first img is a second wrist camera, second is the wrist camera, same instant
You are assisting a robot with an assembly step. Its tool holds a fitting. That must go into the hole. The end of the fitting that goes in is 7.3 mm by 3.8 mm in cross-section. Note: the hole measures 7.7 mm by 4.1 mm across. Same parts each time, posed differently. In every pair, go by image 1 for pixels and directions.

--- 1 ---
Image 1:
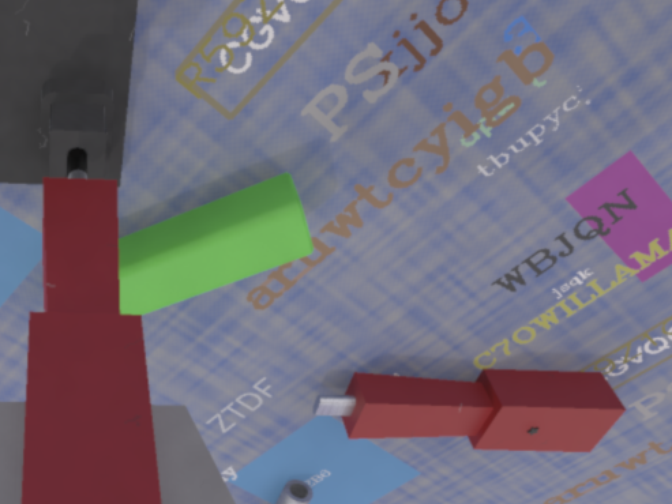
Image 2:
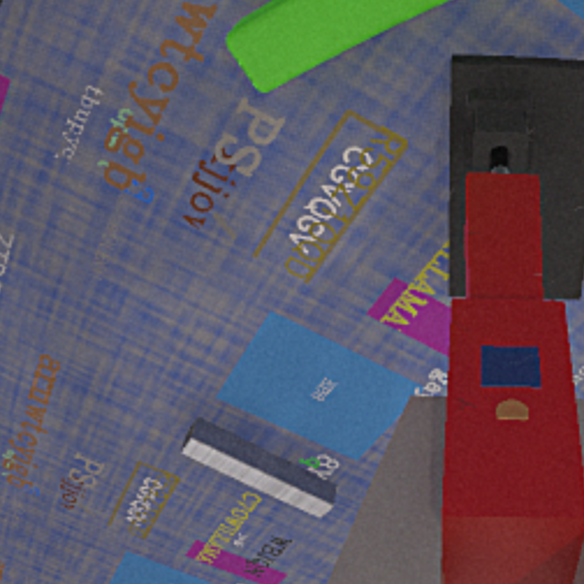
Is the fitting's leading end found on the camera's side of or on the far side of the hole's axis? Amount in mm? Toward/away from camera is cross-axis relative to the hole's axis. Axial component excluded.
0.0 mm
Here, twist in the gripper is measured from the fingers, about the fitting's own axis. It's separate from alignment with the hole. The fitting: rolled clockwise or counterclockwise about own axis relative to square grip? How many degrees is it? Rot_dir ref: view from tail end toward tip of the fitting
0 degrees
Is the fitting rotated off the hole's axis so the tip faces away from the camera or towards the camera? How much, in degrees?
0 degrees
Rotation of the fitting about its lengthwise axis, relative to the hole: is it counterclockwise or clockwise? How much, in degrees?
0 degrees
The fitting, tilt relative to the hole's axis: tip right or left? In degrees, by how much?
0 degrees
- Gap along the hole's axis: 7.7 mm

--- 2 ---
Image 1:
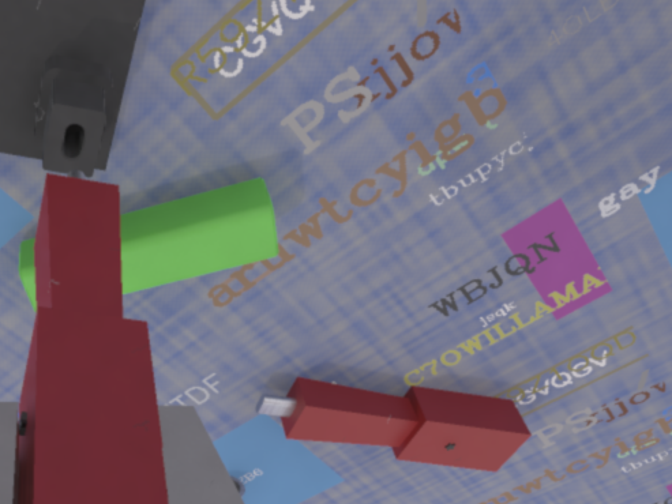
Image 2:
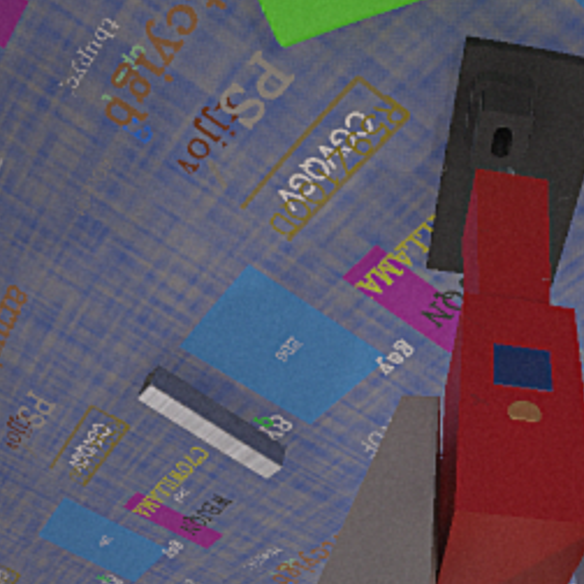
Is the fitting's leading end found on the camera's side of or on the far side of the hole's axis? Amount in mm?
Far side, 0.1 mm
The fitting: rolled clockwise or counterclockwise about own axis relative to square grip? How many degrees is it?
Clockwise, 8 degrees
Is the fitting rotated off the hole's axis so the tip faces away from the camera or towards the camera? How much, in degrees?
0 degrees
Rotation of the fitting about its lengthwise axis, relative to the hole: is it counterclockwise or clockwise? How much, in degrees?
0 degrees
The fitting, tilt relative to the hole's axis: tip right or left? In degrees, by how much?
0 degrees
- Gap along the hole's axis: 17.3 mm

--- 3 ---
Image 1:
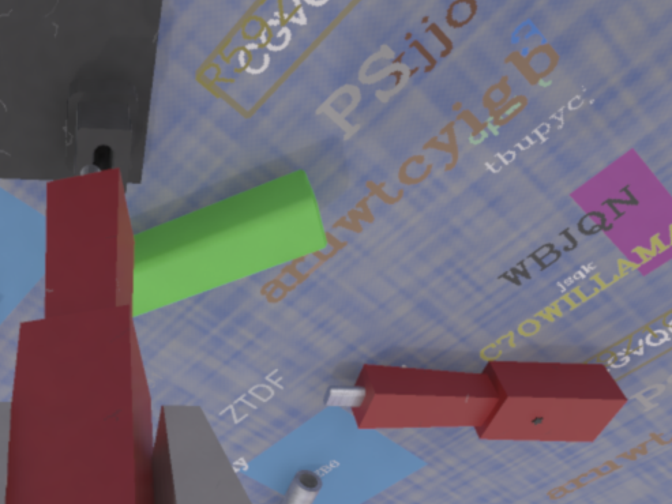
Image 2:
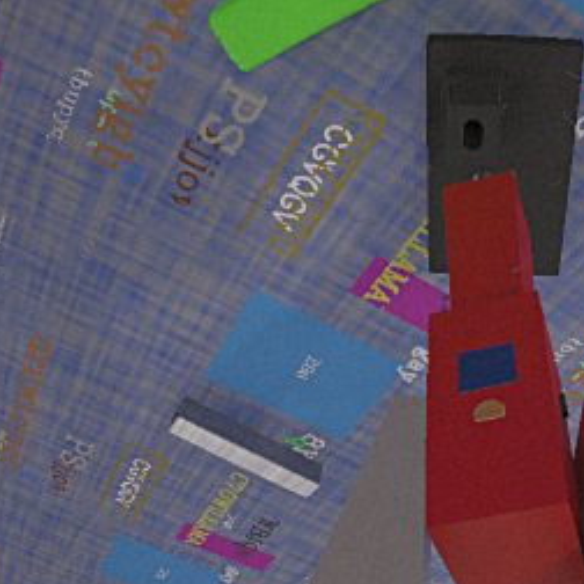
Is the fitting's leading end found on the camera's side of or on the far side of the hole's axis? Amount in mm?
Camera's side, 4.4 mm
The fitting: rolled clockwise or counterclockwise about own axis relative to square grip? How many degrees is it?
Counterclockwise, 16 degrees
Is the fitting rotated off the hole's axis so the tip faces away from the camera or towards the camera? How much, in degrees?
Towards, 1 degree
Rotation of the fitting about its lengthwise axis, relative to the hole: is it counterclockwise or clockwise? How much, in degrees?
Counterclockwise, 16 degrees
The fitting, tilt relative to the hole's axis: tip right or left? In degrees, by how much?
Right, 2 degrees
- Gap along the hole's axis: 14.6 mm

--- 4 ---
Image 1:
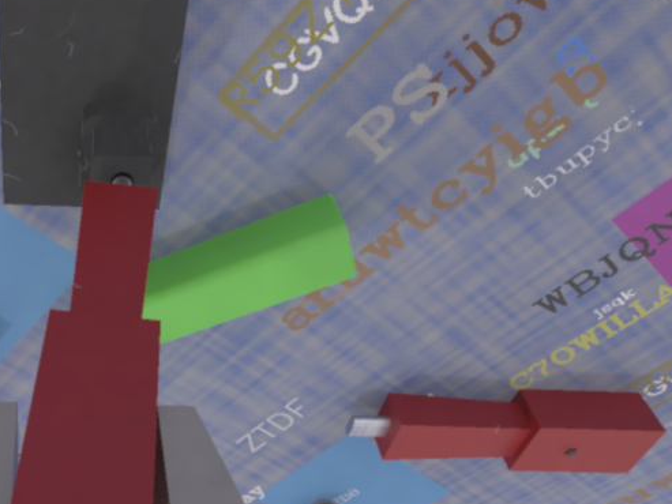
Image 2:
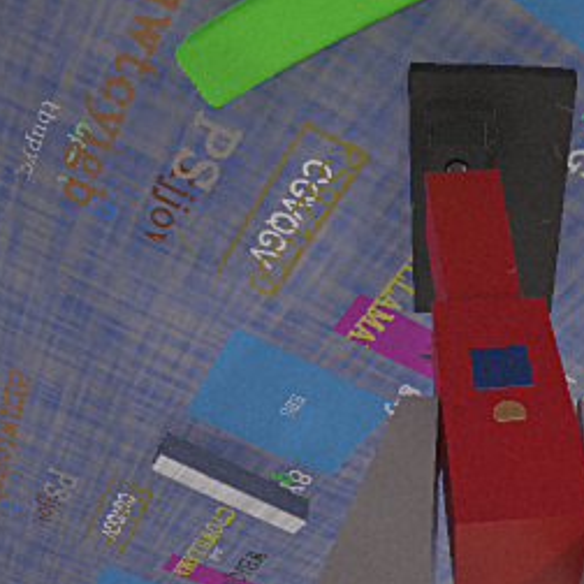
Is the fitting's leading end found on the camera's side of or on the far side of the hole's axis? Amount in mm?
Far side, 0.1 mm
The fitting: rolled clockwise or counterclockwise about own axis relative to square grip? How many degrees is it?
0 degrees
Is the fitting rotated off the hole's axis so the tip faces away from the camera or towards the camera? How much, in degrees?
Away, 2 degrees
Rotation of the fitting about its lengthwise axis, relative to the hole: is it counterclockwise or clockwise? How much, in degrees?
0 degrees
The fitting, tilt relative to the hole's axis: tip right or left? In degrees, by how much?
Right, 6 degrees
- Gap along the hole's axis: 0.4 mm

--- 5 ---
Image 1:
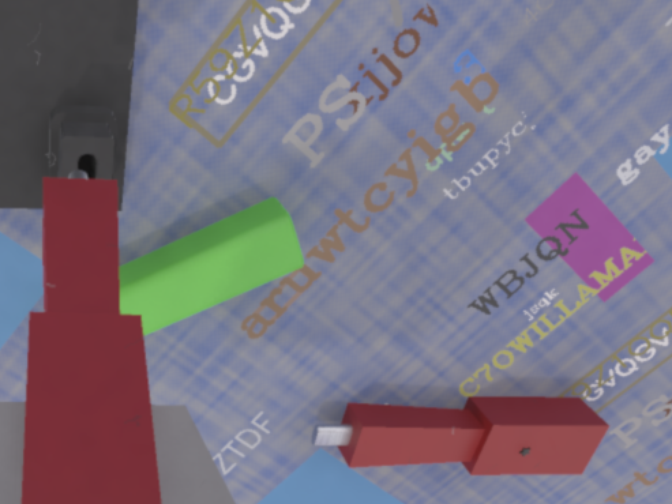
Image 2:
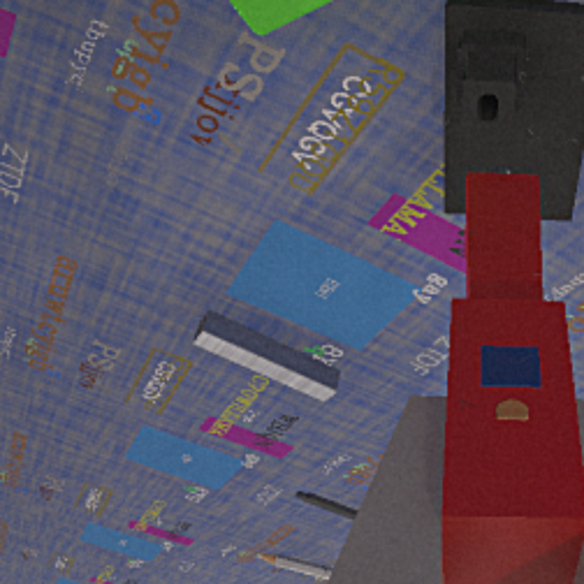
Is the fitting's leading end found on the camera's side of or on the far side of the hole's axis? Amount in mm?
Camera's side, 4.2 mm
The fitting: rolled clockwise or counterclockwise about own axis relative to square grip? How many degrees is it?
0 degrees
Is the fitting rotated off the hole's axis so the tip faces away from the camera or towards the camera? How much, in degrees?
Towards, 11 degrees
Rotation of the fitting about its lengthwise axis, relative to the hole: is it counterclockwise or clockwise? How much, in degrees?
0 degrees
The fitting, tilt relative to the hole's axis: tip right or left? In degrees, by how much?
Right, 5 degrees
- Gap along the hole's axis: 19.9 mm

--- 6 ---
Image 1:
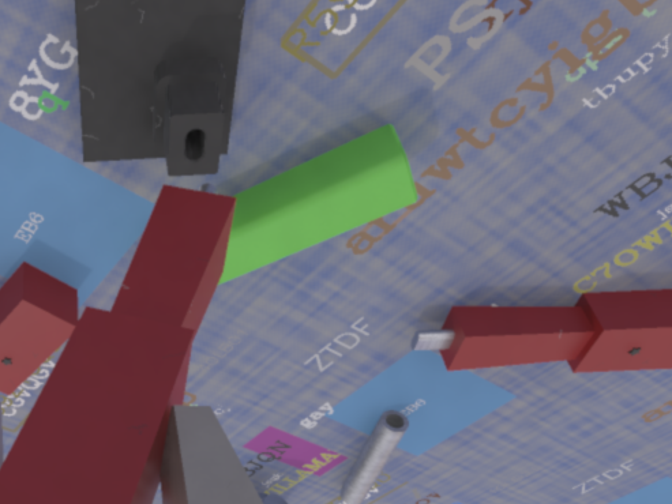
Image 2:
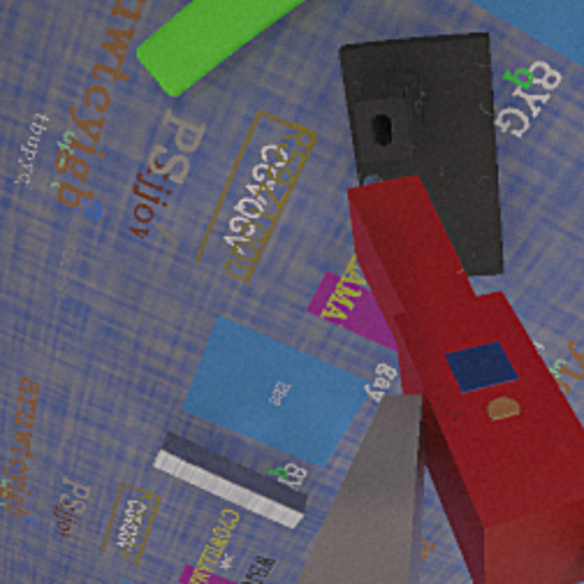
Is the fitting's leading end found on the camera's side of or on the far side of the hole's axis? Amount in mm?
Camera's side, 3.8 mm
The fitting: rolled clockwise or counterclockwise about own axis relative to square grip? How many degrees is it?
Counterclockwise, 2 degrees
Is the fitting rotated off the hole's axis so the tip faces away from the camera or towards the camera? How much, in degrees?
Away, 12 degrees
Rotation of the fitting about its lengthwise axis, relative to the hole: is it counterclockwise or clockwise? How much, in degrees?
Clockwise, 3 degrees
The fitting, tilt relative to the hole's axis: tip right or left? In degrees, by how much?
Right, 17 degrees
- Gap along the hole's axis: 23.7 mm
